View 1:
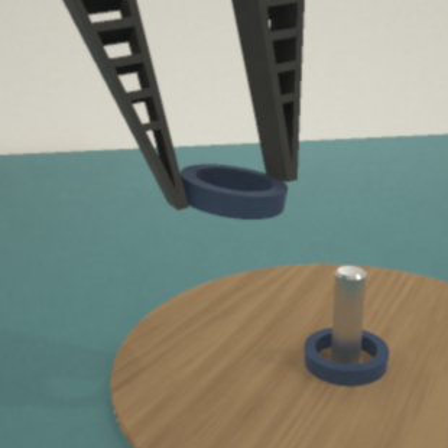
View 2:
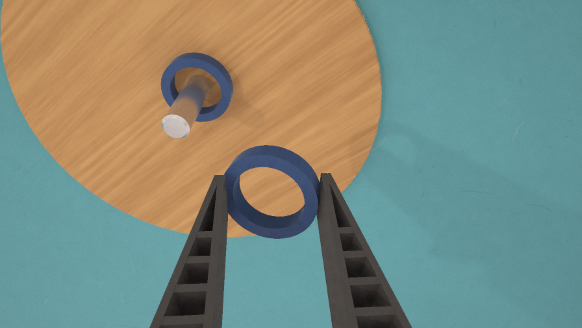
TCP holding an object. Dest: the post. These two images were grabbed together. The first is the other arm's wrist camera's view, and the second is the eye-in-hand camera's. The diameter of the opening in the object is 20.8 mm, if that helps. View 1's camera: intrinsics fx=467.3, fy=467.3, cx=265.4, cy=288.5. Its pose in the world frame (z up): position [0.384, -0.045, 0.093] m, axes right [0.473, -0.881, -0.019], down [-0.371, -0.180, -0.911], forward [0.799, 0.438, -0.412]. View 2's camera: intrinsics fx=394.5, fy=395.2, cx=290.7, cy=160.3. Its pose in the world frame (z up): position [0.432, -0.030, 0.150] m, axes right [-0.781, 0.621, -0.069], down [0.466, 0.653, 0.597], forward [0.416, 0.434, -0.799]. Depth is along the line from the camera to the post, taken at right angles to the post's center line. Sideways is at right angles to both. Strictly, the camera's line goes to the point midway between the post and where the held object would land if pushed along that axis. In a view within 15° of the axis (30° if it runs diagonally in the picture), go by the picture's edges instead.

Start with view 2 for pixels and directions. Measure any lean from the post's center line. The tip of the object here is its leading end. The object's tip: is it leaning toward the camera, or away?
away

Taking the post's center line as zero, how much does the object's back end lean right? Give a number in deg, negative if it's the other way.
-10

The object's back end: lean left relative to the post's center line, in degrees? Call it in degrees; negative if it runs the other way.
10
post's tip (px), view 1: (350, 270)
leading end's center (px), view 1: (232, 200)
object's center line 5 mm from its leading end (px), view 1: (234, 182)
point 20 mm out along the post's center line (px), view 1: (354, 207)
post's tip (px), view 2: (174, 128)
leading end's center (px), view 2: (273, 187)
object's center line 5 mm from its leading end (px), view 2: (269, 197)
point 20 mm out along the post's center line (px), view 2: (154, 163)
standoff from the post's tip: 26 mm
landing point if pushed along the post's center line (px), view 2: (281, 139)
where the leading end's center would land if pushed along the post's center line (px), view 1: (236, 288)
